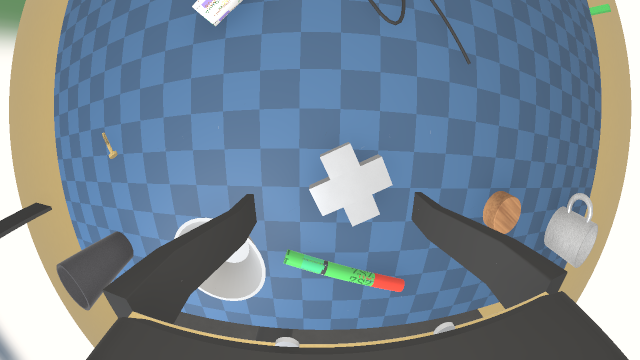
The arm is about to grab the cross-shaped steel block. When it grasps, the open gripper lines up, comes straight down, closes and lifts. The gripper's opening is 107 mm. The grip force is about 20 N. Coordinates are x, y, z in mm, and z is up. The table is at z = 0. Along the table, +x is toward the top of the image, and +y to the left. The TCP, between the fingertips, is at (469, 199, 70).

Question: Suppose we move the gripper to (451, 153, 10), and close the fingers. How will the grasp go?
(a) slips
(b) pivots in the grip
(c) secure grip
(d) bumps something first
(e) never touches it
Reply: d

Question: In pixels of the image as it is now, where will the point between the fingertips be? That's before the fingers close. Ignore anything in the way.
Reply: (379, 201)

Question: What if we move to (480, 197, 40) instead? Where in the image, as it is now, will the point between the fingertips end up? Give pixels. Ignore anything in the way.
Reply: (337, 180)

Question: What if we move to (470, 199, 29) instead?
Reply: (333, 188)
